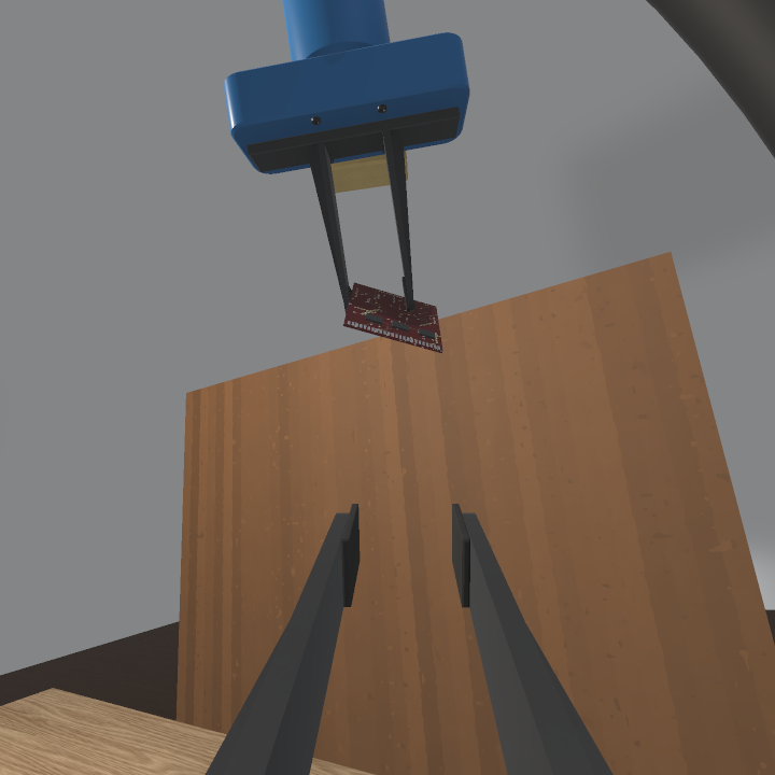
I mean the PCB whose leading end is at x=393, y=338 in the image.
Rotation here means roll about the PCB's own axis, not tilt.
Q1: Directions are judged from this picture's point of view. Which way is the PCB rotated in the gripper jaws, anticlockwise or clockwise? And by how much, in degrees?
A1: 25° clockwise
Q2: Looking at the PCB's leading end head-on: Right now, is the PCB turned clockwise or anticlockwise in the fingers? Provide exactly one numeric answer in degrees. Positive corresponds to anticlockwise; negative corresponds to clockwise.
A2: -25
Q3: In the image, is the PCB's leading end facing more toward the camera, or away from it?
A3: Toward
